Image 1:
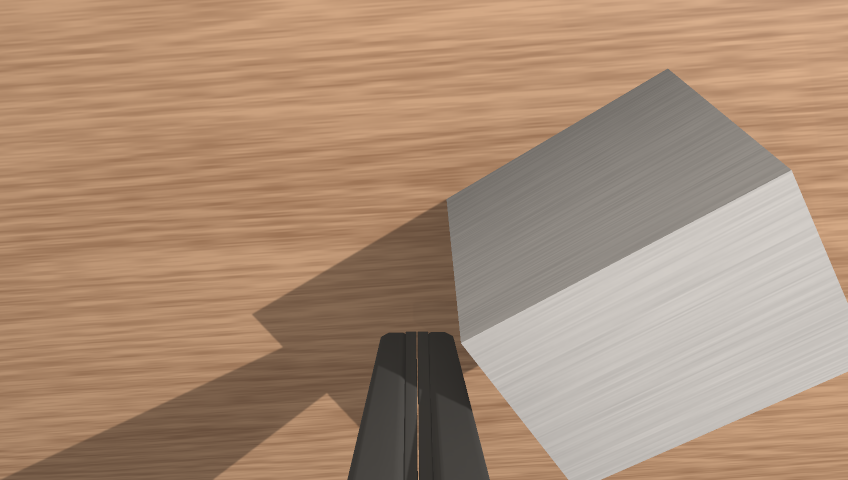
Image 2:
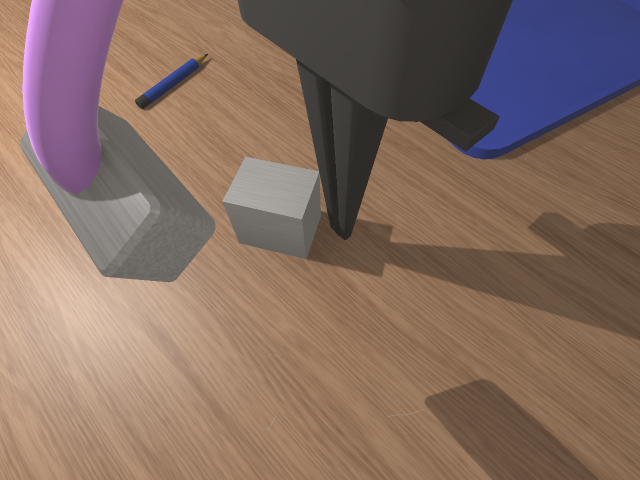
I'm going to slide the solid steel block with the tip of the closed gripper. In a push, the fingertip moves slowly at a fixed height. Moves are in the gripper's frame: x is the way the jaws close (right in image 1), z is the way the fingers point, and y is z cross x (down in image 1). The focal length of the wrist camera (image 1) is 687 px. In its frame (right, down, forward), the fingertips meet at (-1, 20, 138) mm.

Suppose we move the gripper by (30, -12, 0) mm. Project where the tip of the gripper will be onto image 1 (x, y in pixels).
(573, 288)

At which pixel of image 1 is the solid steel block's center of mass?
(624, 266)

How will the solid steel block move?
It slides, and turns counterclockwise by about 15° (seen from above).

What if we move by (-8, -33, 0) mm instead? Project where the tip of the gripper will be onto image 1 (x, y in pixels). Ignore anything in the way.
(369, 189)
